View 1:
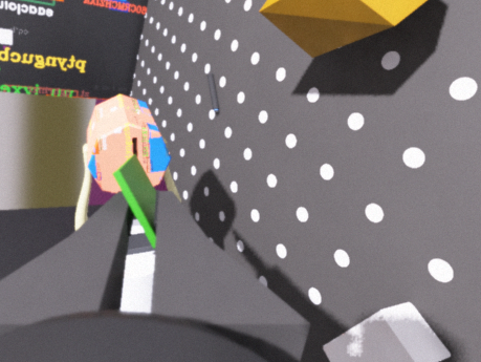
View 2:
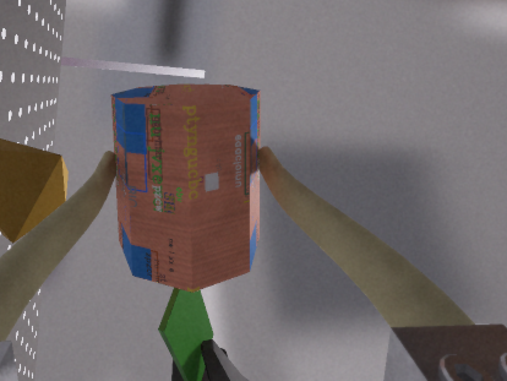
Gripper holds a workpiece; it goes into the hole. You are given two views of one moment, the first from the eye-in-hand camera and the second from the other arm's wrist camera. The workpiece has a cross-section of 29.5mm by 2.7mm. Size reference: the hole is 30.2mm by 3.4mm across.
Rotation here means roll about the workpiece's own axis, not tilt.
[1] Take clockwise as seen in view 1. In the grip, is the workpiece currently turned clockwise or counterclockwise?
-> counterclockwise
